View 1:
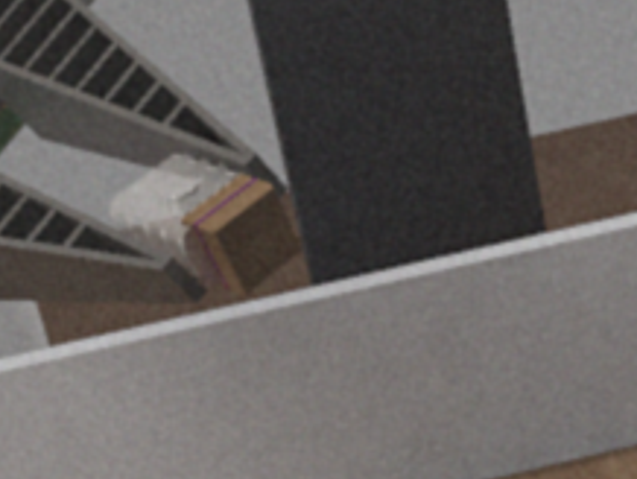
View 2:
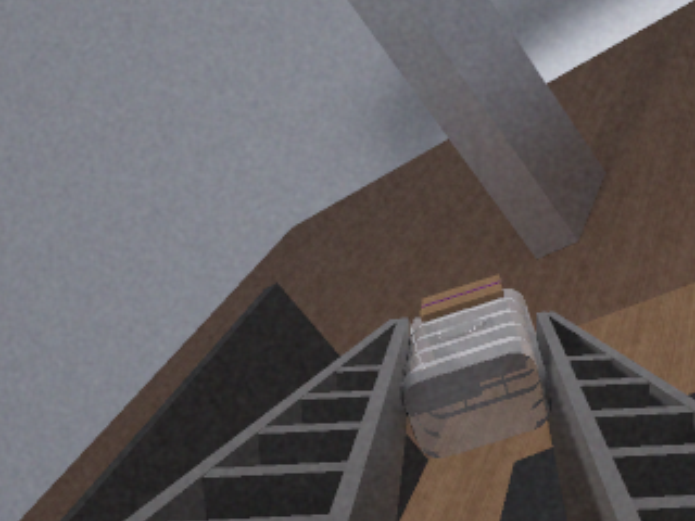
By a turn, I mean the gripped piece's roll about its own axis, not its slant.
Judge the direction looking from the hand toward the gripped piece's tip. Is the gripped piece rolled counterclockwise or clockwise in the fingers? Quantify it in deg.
Counterclockwise, 16 degrees

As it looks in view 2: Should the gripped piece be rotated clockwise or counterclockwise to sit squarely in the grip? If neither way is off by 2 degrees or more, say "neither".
Clockwise

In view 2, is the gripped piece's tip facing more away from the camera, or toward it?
Away

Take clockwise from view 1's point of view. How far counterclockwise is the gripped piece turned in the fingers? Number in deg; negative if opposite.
-16
